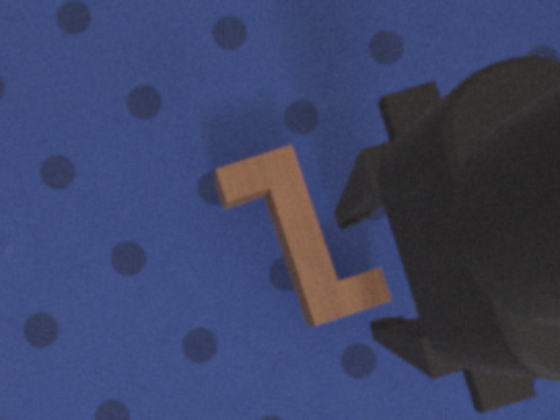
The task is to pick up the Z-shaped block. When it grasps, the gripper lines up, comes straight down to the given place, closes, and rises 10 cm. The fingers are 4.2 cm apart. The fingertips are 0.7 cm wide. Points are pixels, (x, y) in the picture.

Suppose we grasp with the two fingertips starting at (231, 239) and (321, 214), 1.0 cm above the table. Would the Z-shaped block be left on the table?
No.
